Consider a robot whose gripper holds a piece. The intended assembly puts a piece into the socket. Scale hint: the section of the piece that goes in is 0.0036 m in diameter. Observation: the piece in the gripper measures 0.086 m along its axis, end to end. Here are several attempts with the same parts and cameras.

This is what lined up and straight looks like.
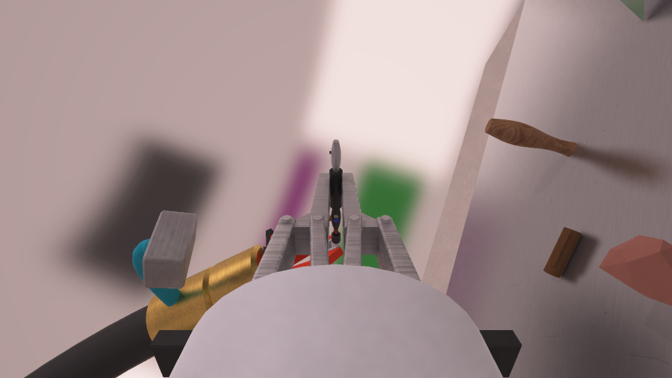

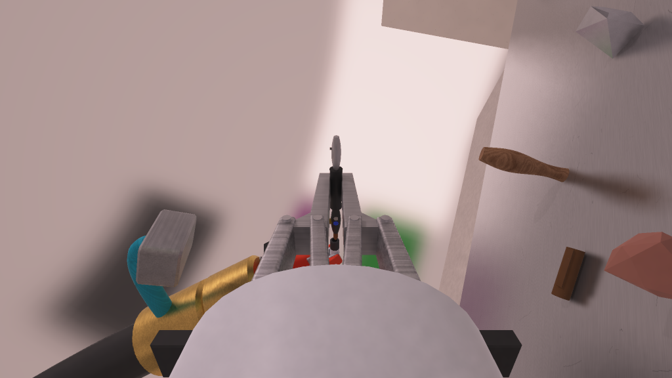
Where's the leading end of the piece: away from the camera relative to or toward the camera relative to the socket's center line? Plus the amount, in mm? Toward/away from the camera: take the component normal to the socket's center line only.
2.1 mm toward

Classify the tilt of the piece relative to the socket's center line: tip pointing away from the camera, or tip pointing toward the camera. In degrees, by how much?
2.8 degrees away
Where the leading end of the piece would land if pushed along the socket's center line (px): (335, 241)
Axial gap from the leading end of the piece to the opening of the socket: 2.8 mm

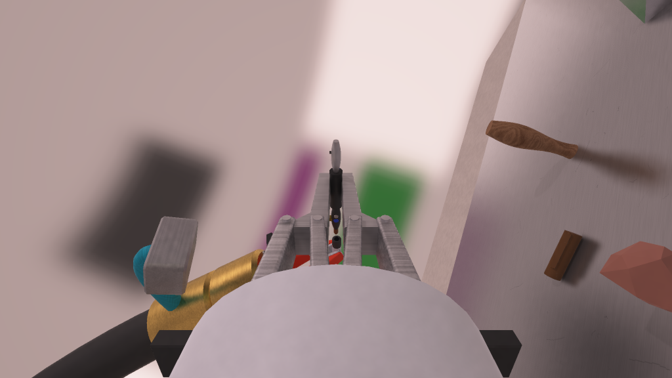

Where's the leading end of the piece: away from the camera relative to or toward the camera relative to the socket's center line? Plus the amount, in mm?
2.7 mm away

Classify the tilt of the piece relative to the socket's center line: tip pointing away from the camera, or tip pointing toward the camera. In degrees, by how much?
0.3 degrees toward
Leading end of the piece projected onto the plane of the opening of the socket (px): (335, 236)
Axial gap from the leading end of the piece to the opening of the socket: 3.0 mm

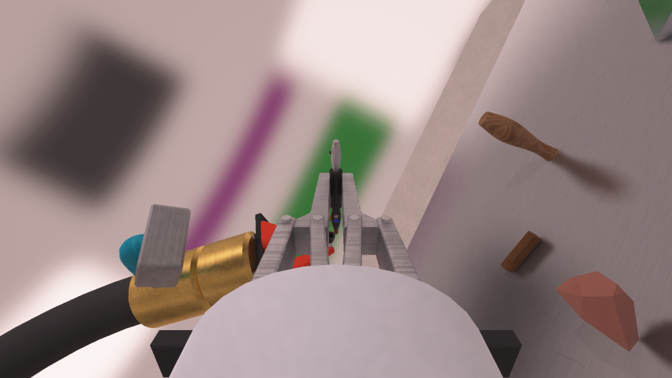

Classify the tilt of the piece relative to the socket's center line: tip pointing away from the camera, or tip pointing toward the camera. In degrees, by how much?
9.2 degrees toward
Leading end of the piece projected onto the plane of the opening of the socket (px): (335, 235)
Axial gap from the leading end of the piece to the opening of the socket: 3.2 mm

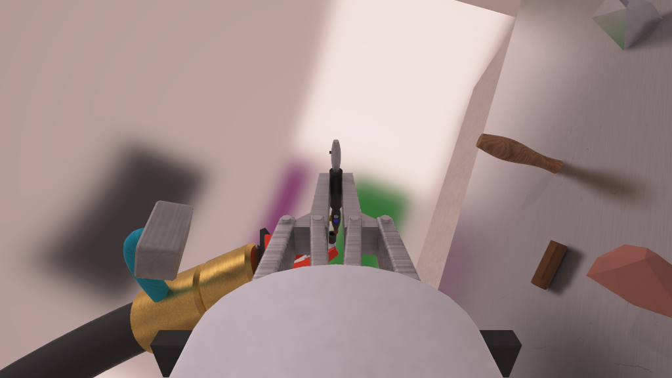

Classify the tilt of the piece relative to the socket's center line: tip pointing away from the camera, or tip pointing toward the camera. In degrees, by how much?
2.9 degrees away
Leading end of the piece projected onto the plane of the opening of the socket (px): (335, 233)
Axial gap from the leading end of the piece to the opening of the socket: 0.2 mm

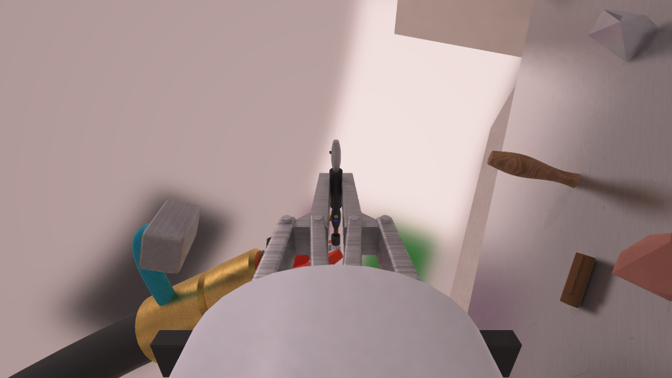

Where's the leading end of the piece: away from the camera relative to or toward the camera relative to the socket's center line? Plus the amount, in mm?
1.3 mm away

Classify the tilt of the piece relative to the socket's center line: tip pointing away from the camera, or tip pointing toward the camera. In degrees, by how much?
11.4 degrees away
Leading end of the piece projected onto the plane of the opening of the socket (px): (335, 234)
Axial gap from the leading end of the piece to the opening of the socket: 0.3 mm

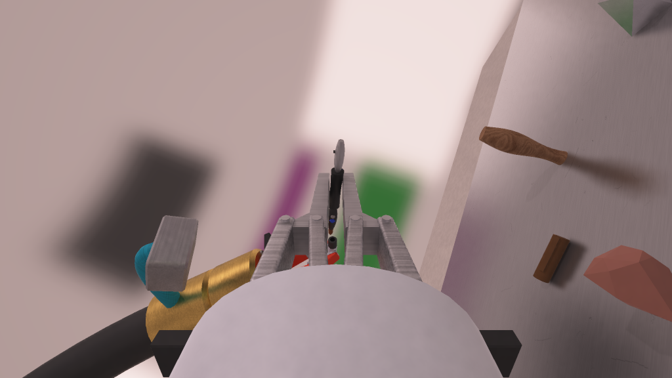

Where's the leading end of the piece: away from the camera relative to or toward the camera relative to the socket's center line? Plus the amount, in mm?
2.3 mm toward

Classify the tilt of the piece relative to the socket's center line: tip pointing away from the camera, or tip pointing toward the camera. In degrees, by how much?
0.7 degrees toward
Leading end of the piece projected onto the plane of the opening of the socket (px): (330, 241)
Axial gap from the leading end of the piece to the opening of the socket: 9.6 mm
